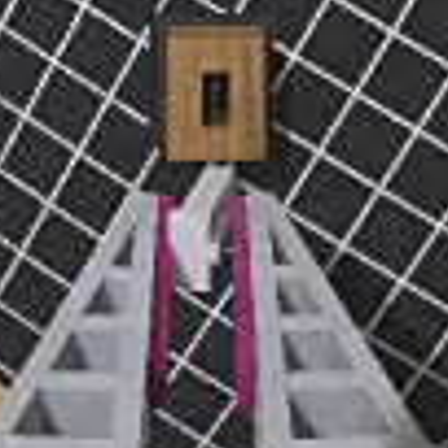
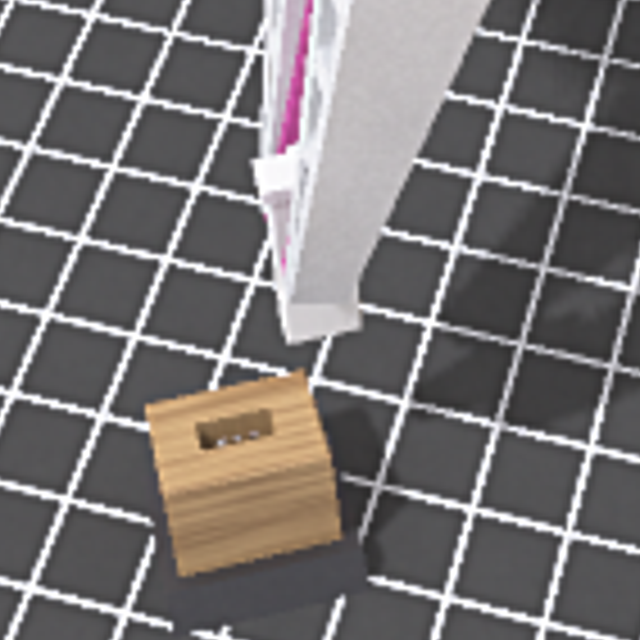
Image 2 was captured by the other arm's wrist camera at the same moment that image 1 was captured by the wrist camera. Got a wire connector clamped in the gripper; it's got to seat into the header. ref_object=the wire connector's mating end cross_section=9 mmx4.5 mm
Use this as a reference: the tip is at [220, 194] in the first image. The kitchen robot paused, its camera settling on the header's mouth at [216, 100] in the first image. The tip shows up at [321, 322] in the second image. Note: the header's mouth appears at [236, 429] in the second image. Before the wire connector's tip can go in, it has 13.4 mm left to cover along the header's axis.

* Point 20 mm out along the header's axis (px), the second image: [215, 306]
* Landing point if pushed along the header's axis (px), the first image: [219, 171]

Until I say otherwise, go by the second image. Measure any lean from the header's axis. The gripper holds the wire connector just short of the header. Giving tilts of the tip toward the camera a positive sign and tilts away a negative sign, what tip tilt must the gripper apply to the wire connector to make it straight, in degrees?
+9°
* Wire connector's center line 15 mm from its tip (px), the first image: [205, 224]
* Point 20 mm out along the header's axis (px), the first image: [217, 128]
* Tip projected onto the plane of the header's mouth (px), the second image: [332, 403]

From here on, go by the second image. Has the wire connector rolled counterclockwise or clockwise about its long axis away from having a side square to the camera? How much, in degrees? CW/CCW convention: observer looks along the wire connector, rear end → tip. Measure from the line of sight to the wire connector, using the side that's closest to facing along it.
7° counterclockwise

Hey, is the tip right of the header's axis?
Yes

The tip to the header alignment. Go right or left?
Left

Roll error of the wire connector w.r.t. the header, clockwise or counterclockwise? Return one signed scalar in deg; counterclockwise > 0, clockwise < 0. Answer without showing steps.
0
